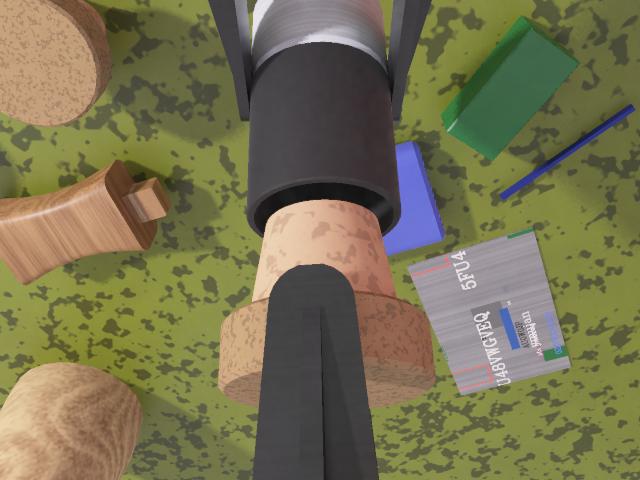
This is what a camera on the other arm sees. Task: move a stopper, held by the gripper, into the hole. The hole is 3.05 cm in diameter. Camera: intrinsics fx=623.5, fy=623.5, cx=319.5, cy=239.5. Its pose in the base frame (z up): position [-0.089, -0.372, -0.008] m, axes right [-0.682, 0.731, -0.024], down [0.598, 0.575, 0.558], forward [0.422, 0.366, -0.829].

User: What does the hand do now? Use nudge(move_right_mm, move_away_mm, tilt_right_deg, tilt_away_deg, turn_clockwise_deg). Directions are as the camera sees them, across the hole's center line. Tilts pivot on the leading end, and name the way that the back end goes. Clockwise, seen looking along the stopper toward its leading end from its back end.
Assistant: nudge(0.4, 0.3, 0, 0, 0)

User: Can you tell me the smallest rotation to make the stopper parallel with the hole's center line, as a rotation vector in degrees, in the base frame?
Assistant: [0, 0, 0]

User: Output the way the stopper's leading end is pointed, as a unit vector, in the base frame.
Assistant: [-0.33, -0.37, -0.87]

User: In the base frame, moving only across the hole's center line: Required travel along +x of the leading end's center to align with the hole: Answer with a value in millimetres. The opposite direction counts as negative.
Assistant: -0.1

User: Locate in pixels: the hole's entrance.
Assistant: x=324, y=219

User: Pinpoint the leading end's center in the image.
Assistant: x=322, y=228

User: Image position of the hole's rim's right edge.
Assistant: x=393, y=217

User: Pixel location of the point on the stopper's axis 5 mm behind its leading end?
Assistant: x=322, y=248

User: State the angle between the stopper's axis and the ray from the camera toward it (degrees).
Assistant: 62

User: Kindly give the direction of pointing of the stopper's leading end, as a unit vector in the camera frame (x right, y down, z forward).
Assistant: [-0.02, -0.89, 0.45]

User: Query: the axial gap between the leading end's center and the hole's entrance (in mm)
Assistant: 2.3

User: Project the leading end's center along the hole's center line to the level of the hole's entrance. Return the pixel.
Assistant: x=322, y=218

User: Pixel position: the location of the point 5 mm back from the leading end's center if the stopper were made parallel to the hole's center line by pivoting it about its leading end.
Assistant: x=322, y=248

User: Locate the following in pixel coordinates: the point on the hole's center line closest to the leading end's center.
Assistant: x=324, y=228
